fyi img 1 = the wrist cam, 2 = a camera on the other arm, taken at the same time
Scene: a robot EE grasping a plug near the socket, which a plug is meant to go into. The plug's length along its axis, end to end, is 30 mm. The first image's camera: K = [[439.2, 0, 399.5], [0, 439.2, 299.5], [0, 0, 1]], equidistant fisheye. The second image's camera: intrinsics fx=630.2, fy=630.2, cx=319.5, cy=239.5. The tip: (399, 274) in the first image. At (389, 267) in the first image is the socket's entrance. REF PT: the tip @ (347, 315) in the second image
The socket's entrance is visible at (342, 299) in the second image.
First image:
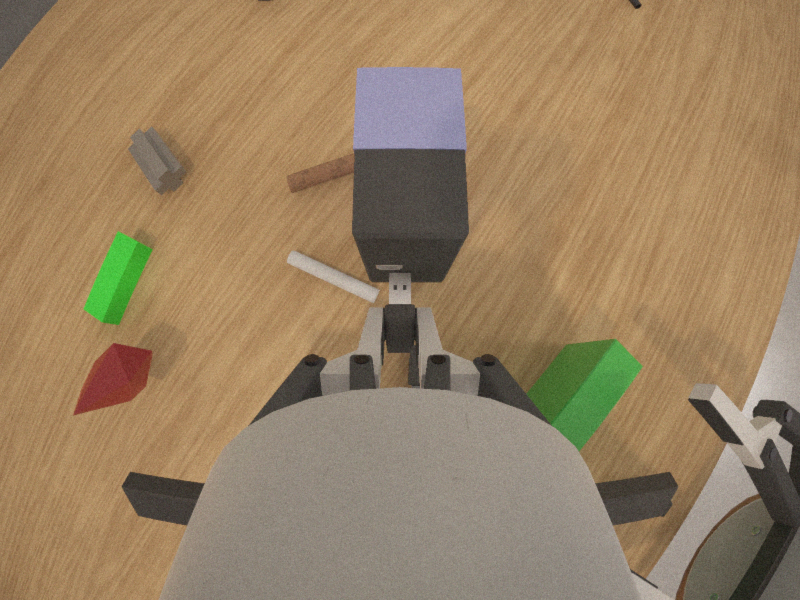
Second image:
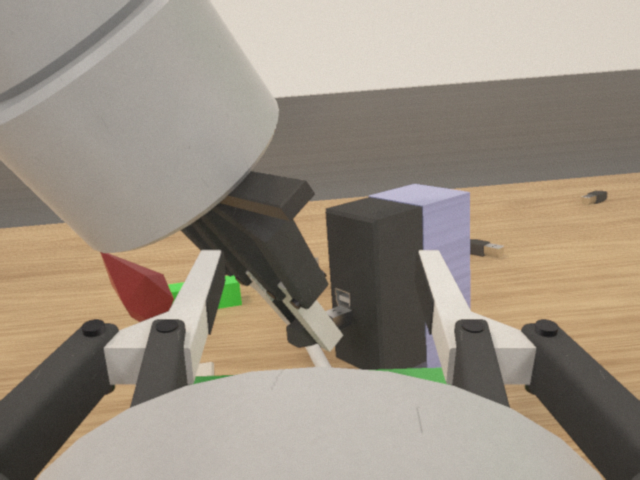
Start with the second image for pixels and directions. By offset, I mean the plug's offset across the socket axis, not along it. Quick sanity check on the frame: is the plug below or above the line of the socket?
Below
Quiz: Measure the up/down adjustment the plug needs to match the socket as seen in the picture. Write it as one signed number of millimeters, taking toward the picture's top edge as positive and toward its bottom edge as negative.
+7.1 mm
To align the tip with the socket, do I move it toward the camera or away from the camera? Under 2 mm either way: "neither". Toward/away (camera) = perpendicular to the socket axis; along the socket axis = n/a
neither
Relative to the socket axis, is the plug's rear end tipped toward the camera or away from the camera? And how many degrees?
0°
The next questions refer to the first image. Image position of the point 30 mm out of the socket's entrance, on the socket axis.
(389, 349)
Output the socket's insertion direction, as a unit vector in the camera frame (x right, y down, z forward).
[0.00, -0.99, 0.14]
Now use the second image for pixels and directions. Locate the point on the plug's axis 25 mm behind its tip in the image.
(302, 333)
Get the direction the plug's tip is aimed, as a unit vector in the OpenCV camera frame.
[0.78, -0.23, 0.58]
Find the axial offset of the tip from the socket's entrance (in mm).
1.4 mm
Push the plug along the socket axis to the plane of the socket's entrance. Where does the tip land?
(349, 314)
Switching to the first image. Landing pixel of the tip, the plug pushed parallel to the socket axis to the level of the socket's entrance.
(399, 270)
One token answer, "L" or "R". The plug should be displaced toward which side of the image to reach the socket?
L
